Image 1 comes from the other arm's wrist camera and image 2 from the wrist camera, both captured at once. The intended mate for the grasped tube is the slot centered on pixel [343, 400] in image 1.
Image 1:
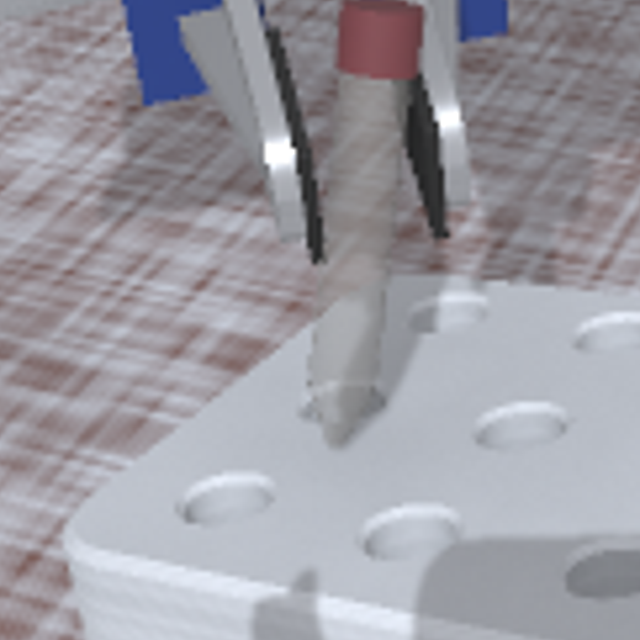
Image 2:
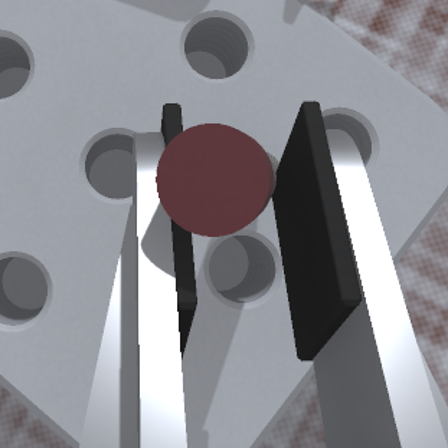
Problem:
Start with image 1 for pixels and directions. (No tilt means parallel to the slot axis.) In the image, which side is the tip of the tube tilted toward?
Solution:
Left
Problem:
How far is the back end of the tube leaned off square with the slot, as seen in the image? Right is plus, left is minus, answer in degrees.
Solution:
15.8°
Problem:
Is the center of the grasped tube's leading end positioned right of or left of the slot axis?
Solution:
left
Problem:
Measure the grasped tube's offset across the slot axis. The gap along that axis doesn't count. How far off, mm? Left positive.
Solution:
2 mm
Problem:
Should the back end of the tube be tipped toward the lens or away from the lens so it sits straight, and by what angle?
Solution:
Toward the lens, 5.2°
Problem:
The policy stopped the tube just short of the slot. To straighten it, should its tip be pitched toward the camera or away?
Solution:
Its tip should be pitched away from the camera.
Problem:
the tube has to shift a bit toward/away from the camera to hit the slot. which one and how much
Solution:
away, 15 mm
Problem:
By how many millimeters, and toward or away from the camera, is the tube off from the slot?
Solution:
15 mm toward the camera.
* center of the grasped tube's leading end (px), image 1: (334, 444)
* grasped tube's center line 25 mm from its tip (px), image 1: (357, 244)
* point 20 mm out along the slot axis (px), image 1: (317, 254)
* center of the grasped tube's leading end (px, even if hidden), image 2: (258, 175)
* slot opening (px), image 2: (243, 269)
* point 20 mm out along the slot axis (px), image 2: (271, 278)
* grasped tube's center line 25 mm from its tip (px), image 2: (243, 177)
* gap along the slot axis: 2 mm
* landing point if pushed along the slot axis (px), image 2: (256, 176)
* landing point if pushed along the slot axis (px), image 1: (337, 456)
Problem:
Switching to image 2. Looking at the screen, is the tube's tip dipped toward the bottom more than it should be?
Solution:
No
